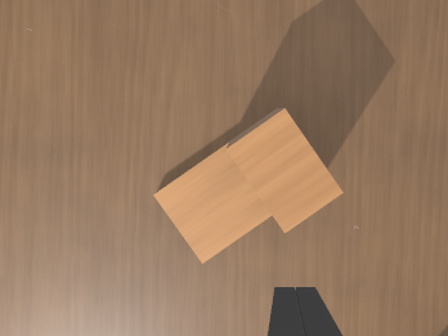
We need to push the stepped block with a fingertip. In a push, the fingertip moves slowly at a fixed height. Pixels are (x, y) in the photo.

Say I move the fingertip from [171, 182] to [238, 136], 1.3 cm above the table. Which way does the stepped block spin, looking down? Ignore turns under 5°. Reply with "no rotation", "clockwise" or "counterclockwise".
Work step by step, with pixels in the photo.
In the photo, it goes mostly right.
The center of mass is at [265, 172].
The push's line passes above the center of mass.
Pushing right, above the center of mass, turns it clockwise.
Answer: clockwise
